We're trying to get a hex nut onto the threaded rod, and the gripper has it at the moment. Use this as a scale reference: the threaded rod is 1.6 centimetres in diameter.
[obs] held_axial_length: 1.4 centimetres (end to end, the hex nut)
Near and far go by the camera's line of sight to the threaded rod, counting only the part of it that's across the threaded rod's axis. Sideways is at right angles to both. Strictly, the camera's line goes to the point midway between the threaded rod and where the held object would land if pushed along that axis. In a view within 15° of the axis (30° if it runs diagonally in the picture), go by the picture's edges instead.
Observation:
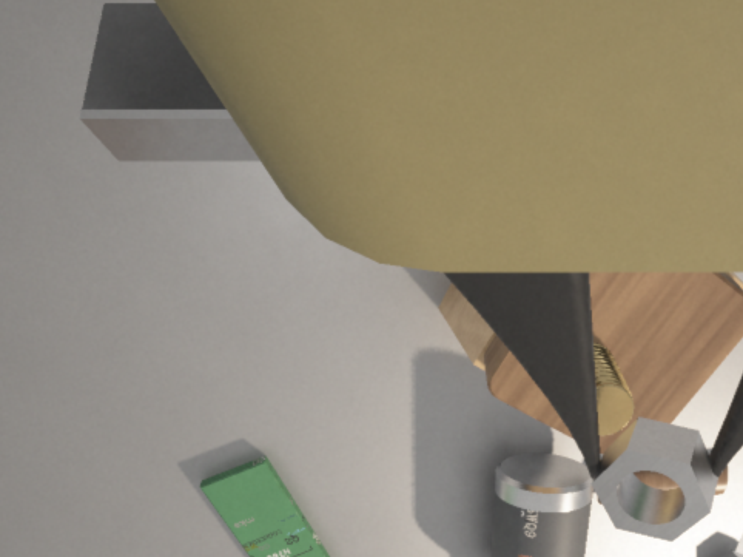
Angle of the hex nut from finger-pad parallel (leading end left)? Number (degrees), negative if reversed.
-14

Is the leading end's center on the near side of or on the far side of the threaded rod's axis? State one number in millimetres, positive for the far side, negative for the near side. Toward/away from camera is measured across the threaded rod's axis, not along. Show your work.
Leading end at (661, 463), threaded rod at (606, 411)
Gap along the axis ≈ 17.5 mm
Pushed straight on, it lands at (644, 427)
Its miss has a component of 30.6 px to the far side
Scale that way ≈ 3.16 px/mm
Offset = 30.6 / 3.16 = 9.7 mm
Answer: 9.7

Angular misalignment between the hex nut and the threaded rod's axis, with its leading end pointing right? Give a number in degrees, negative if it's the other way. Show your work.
Leading end at (661, 463)
10 mm back along its center line: (653, 488)
If it were straight, that would be at (671, 487)
The difference has a component of 17.5 px left
At about 4.13 px/mm, that's 17.5 / 4.13 = 4.2 mm
Its back end leans asin(4.2 / 10) = 25° that way, so its leading end points right
Answer: 25

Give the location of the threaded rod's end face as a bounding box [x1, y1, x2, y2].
[579, 386, 632, 434]

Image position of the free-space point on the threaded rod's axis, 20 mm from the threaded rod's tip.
(622, 452)

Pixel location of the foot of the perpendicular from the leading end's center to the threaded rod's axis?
(620, 447)

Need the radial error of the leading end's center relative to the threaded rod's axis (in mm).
12.4 mm
